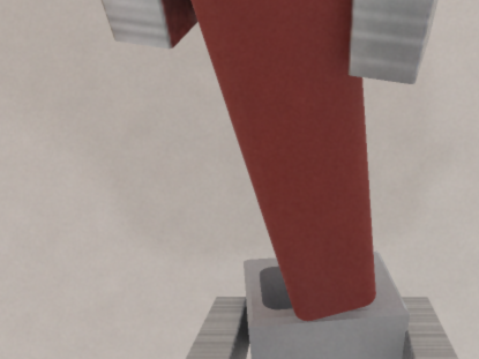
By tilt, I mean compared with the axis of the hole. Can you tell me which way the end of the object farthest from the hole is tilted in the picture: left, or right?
Left
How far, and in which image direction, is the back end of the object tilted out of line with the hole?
8° to the left
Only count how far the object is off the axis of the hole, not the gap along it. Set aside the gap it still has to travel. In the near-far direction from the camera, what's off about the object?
It's too near the camera.
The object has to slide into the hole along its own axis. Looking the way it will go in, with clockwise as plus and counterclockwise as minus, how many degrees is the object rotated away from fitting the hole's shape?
-3°
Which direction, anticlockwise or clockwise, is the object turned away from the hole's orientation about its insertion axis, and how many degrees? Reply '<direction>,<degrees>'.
anticlockwise,3
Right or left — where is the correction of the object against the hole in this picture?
Left
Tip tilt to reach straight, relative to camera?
22° toward the camera.
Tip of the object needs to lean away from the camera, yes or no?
No
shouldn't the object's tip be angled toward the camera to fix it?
yes
